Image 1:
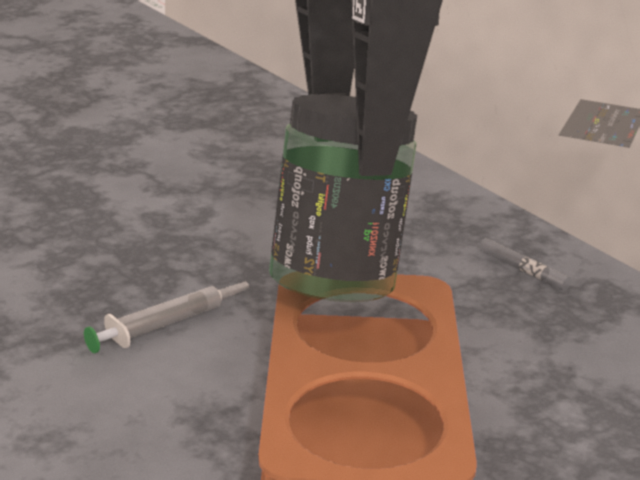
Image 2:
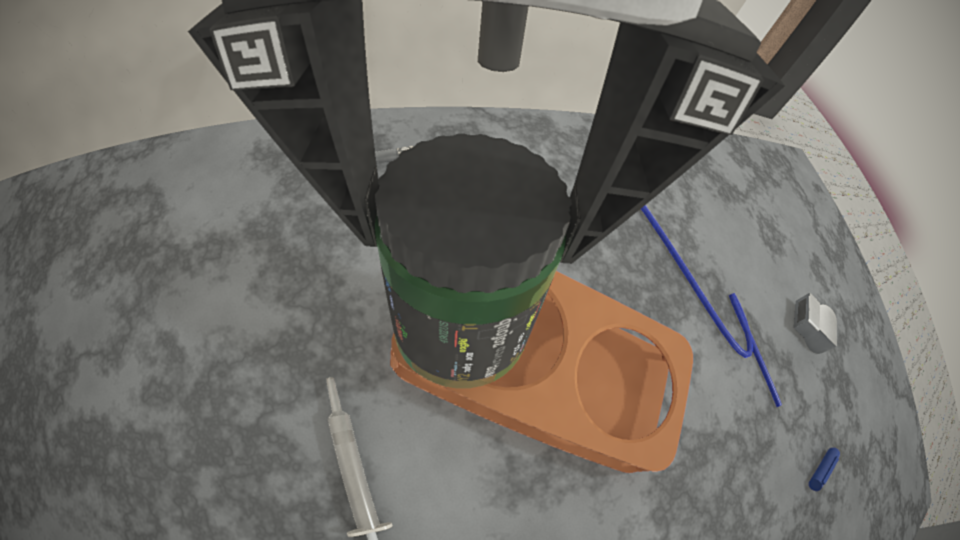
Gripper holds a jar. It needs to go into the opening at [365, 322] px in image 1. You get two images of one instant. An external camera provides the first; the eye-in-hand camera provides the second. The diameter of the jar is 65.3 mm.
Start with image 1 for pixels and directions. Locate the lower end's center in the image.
(331, 280)
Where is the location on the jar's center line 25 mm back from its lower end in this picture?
(338, 234)
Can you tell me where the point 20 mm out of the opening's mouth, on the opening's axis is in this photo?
(367, 288)
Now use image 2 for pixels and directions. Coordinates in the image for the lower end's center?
(460, 327)
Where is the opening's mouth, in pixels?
(507, 324)
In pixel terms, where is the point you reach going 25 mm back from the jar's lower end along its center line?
(463, 300)
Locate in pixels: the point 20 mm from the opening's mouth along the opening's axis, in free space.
(518, 311)
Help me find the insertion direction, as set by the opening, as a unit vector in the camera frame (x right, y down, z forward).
[-0.22, 0.46, 0.86]
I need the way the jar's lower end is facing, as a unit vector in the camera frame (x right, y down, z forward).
[-0.09, 0.59, 0.80]
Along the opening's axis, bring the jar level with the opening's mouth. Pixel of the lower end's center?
(457, 334)
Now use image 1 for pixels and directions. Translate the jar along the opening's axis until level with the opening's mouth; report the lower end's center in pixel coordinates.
(331, 299)
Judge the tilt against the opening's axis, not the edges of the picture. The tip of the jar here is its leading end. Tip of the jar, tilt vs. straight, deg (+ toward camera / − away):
11°
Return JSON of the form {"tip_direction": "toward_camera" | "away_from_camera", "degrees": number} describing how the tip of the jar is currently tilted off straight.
{"tip_direction": "toward_camera", "degrees": 11}
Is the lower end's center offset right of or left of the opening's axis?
left
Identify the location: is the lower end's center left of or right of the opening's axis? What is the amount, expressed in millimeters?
17.9 mm left
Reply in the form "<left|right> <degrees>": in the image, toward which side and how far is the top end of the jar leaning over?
right 5
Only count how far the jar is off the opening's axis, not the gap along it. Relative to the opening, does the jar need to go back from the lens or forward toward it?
Forward toward the lens, 21.9 mm.
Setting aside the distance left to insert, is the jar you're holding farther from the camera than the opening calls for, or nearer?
Farther
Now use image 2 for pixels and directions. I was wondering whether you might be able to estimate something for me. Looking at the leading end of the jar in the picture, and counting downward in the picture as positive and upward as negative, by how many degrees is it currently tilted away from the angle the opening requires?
+9°
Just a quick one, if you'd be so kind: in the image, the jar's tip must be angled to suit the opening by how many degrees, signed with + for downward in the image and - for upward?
-9°
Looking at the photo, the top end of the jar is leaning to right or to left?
left
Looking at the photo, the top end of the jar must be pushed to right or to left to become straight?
right
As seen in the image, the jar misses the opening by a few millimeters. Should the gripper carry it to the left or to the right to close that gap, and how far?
To the right, 27.2 mm
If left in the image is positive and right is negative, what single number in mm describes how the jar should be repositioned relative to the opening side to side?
-27.2 mm
